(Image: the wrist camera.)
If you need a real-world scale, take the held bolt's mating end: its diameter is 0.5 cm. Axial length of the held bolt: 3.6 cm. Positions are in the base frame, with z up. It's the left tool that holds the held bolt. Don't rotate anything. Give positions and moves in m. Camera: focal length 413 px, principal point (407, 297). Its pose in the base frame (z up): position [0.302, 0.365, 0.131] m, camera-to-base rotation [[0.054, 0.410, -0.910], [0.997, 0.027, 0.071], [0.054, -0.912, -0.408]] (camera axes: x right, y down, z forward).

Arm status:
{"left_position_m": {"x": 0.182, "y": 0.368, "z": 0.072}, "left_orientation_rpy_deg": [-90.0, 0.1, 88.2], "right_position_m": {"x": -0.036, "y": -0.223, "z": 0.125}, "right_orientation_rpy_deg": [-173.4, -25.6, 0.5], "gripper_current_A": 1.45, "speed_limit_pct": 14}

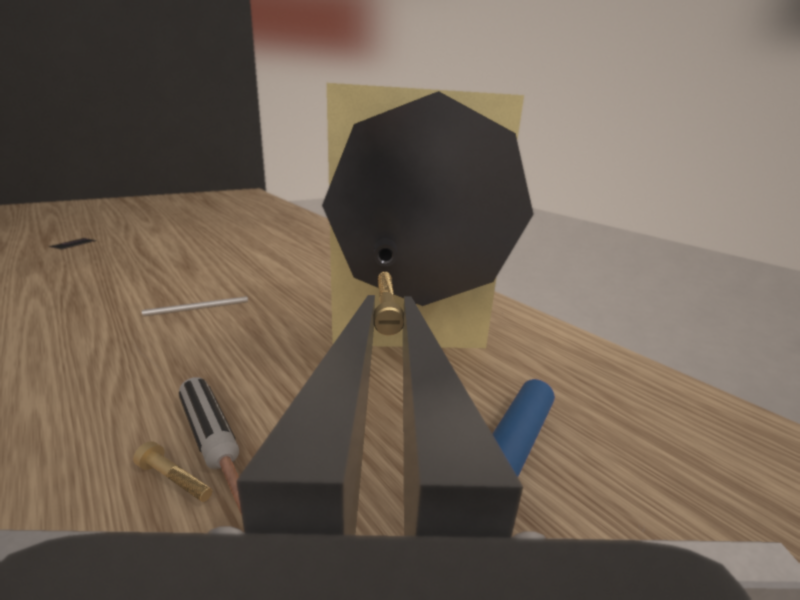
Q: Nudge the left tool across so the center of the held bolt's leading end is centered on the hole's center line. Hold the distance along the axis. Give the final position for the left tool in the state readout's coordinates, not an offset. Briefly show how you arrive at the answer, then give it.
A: Now at {"x": 0.182, "y": 0.368, "z": 0.072}
Move by {"x": 0.000, "y": 0.000, "z": 0.004}
x: 0.182 + 0.000 = 0.182
y: 0.368 + 0.000 = 0.368
z: 0.072 + 0.004 = 0.076
So: {"x": 0.182, "y": 0.368, "z": 0.076}
